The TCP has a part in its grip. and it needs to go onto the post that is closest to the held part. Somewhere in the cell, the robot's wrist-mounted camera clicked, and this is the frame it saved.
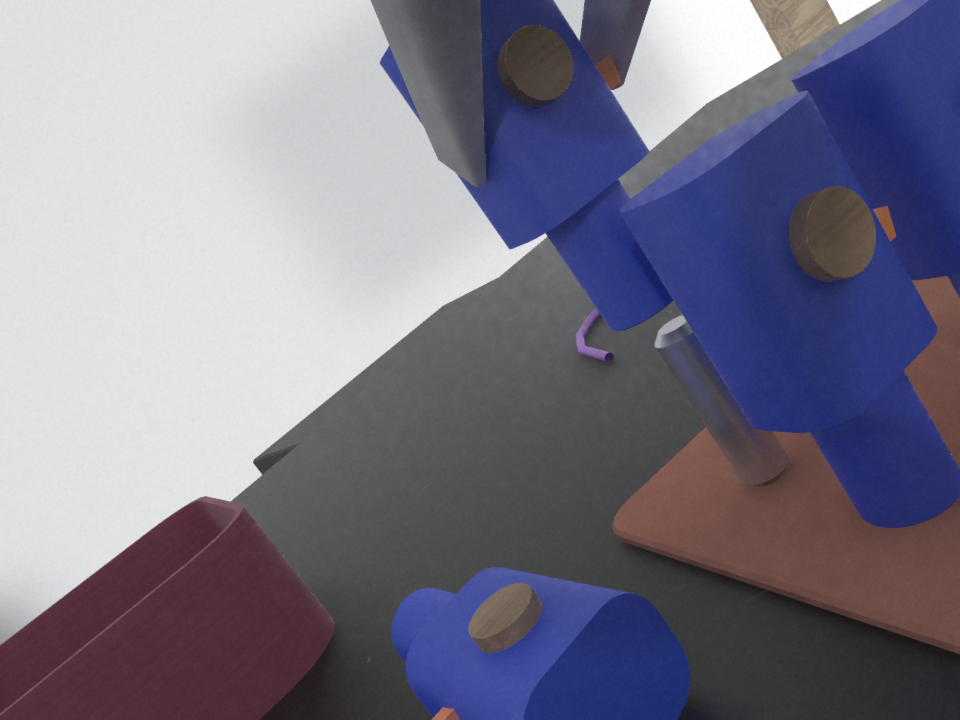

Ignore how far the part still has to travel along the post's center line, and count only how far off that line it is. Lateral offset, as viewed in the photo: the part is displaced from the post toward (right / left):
Left

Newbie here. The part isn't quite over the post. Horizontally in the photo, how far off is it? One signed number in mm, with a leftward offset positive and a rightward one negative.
+2.3 mm
